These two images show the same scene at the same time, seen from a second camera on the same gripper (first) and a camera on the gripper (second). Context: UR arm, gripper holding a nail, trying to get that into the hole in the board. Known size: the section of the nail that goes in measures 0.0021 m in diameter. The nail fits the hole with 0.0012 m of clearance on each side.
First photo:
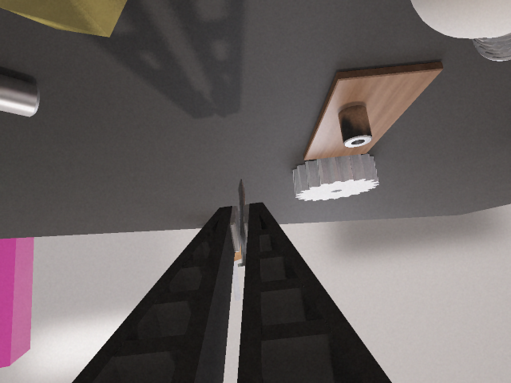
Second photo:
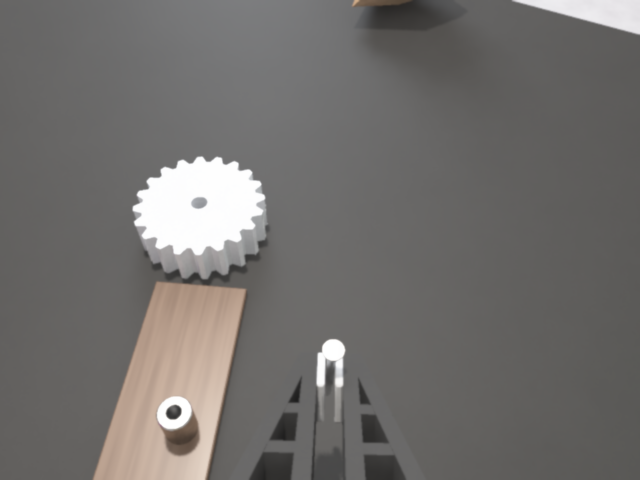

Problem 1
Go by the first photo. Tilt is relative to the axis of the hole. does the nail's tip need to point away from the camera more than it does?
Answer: no
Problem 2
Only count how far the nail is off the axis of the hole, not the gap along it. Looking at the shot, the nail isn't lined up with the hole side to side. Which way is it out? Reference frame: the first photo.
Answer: Left
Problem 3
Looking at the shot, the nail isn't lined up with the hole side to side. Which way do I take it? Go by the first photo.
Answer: Right
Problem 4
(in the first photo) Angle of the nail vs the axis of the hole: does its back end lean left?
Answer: Yes
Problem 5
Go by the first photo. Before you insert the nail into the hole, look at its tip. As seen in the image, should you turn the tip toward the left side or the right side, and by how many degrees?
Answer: The left side, 2 degrees
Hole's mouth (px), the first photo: (357, 142)
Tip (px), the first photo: (241, 178)
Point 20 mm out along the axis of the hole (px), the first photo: (369, 200)
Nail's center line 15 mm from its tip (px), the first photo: (243, 221)
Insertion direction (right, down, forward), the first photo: [-0.11, -0.97, 0.23]
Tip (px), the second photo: (326, 395)
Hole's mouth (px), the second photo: (173, 412)
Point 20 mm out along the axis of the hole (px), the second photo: (157, 378)
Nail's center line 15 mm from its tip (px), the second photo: (329, 374)
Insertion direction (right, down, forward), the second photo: [0.01, 0.62, 0.78]
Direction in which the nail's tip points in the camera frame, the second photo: [-0.03, 0.55, 0.84]
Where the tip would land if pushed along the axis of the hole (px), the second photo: (326, 406)
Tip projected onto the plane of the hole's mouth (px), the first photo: (239, 160)
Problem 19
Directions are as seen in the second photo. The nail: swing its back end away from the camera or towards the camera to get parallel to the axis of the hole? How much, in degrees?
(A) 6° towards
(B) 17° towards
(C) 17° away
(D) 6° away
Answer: D
